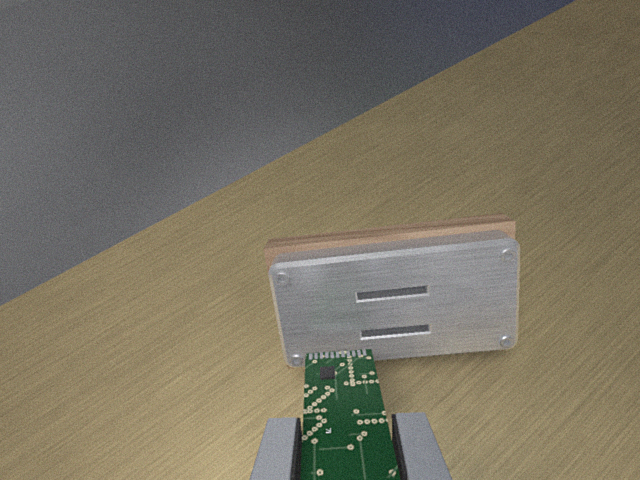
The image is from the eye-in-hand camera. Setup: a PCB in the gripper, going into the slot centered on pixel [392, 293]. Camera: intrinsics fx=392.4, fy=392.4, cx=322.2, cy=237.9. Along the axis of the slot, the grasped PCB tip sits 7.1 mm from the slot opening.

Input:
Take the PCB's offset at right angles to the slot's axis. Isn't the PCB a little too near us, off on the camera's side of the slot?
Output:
No

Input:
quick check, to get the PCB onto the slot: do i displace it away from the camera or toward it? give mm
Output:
toward the camera, 18.2 mm

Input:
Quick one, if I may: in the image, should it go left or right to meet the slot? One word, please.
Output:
right

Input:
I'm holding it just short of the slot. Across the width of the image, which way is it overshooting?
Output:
To the left.

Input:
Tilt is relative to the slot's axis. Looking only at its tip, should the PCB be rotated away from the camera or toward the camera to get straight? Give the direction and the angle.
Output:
Away from the camera, 2°

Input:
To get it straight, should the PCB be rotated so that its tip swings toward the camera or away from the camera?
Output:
Away from the camera

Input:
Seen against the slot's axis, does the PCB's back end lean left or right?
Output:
right

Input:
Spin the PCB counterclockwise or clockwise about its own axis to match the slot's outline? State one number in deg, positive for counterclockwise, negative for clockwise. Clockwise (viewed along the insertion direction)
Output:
3

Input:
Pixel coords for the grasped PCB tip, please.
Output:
(338, 352)

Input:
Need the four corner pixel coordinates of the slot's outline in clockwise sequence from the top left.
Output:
(356, 293), (427, 286), (428, 293), (357, 300)

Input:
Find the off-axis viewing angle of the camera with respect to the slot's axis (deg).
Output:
27°

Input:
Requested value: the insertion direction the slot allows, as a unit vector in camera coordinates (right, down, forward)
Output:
[0.04, -0.31, 0.95]

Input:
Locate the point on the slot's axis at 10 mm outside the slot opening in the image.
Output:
(396, 306)

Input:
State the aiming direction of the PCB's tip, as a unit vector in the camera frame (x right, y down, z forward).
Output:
[-0.02, -0.34, 0.94]

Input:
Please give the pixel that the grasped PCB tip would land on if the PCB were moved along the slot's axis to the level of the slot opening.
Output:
(338, 342)

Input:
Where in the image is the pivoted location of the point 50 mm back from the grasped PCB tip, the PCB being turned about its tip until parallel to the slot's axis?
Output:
(338, 466)

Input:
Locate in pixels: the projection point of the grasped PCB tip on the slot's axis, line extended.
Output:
(395, 302)
